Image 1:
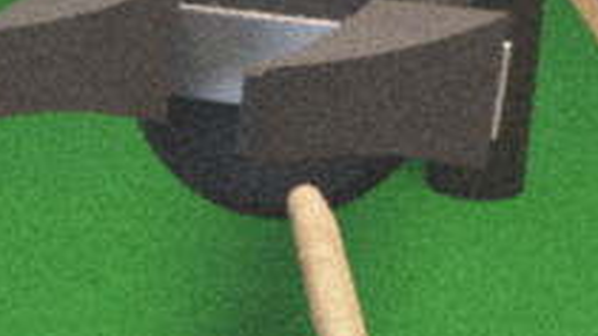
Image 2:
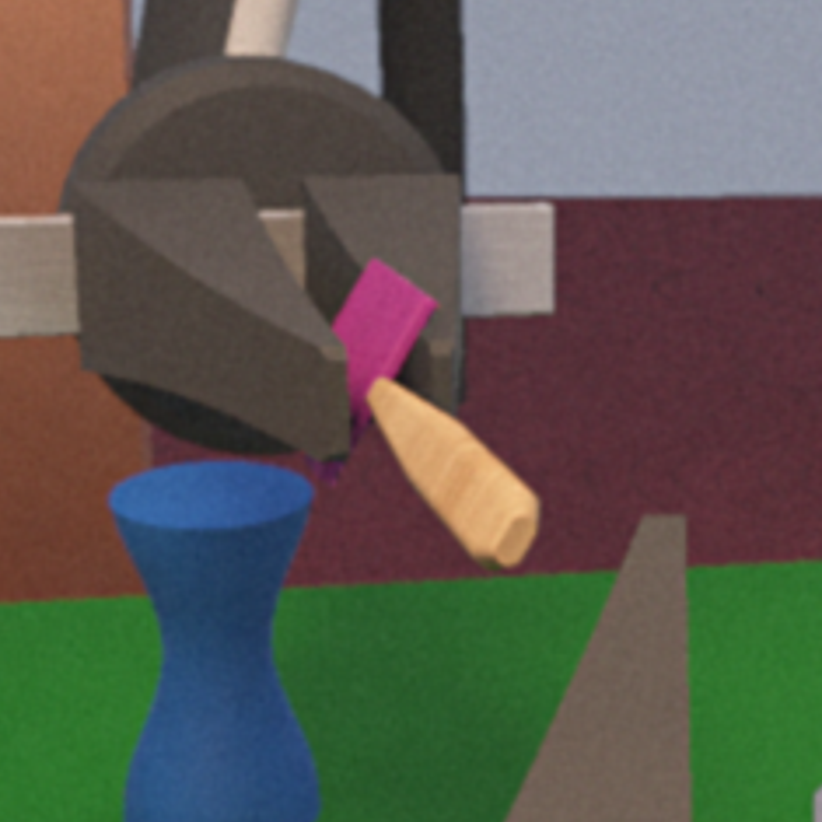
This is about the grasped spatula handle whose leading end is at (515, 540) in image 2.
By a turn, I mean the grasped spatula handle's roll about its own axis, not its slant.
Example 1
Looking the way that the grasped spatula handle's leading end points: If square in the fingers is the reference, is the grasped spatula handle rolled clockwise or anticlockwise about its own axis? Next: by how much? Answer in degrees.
anticlockwise, 31°
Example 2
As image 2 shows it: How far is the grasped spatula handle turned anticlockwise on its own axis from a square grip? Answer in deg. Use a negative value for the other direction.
-31
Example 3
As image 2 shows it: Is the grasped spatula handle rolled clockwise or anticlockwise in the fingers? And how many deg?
clockwise, 31°
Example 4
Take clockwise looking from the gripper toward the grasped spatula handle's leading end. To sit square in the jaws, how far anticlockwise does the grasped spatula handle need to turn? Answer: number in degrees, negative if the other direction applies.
-31
